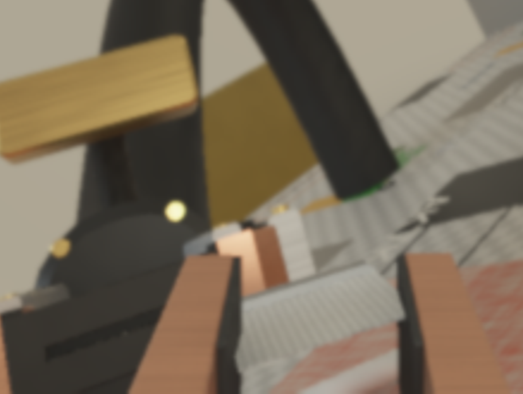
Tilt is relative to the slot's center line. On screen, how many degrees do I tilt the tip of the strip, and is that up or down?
10°, down
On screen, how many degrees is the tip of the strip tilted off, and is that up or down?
10°, up
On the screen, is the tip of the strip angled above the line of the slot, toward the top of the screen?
Yes
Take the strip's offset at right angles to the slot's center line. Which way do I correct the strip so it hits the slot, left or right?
left
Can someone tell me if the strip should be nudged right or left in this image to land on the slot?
It should be nudged left.
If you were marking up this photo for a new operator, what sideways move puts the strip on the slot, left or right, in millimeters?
Left, 28 mm
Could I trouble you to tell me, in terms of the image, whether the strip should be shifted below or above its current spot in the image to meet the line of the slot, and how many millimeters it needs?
Below, 8 mm
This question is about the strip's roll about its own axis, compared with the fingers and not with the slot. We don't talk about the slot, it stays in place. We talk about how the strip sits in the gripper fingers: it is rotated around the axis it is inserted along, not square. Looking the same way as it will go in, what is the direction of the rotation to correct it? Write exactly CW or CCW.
CW
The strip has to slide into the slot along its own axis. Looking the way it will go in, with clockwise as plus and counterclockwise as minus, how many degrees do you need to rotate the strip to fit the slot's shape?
-2°
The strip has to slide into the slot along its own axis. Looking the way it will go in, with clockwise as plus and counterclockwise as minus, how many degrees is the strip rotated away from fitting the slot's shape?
+2°
